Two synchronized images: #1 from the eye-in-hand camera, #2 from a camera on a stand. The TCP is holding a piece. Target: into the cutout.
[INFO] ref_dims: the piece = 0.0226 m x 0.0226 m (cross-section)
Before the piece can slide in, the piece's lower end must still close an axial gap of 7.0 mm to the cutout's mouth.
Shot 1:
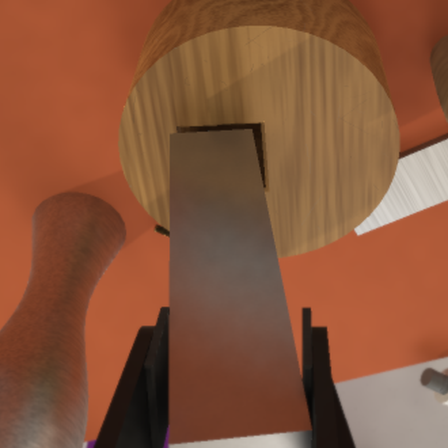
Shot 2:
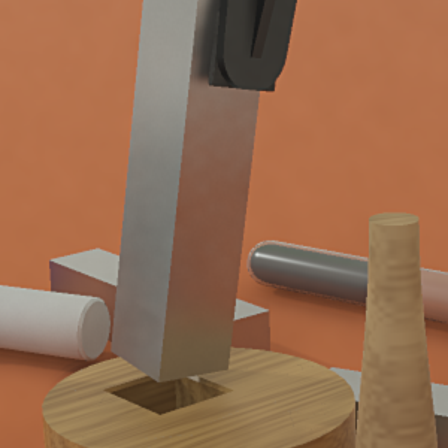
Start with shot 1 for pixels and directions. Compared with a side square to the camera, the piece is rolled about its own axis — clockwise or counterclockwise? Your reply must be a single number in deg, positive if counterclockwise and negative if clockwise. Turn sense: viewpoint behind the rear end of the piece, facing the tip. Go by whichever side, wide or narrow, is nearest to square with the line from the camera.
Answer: -2.1
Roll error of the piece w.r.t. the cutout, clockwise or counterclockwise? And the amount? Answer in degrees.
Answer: clockwise, 3.2°
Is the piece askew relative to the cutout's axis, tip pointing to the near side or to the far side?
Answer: far side
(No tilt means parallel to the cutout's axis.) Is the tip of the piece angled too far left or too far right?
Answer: Too far left
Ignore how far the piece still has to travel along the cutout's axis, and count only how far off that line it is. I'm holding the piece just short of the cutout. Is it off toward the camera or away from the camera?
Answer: It's off toward the camera.
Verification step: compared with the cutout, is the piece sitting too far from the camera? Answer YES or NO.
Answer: NO
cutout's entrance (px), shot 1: (224, 160)
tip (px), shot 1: (212, 166)
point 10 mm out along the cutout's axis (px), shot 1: (222, 180)
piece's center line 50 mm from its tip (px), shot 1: (223, 277)
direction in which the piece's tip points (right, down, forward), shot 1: [-0.13, -0.48, 0.87]
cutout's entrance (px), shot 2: (168, 390)
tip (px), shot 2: (169, 360)
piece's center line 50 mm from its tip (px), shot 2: (187, 181)
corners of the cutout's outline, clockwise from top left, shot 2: (107, 389), (174, 369), (229, 390), (160, 413)
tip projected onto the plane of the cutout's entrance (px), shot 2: (170, 385)
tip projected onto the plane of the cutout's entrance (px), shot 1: (214, 152)
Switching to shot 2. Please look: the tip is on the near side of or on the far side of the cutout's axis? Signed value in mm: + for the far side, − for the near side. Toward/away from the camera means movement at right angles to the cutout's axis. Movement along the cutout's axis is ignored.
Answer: 4
